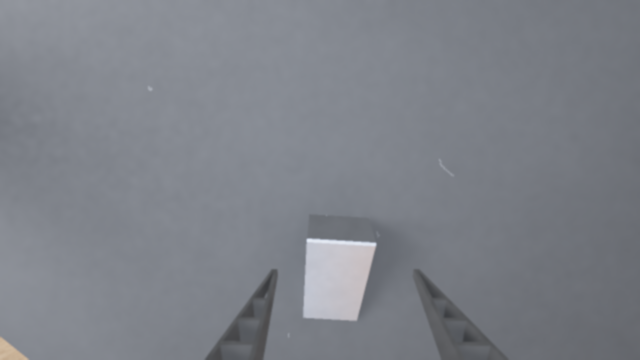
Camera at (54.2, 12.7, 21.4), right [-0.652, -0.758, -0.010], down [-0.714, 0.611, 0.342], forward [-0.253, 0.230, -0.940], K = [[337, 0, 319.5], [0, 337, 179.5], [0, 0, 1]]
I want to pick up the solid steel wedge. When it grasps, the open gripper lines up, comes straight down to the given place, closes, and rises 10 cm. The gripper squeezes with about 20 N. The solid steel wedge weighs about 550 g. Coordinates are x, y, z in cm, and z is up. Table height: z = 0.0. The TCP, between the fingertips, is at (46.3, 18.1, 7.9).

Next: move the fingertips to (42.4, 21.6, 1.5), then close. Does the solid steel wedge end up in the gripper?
Yes

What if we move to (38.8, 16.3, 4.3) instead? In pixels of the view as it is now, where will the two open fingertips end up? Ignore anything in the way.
(389, 299) and (493, 299)

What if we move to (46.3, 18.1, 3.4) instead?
(288, 227) and (395, 227)
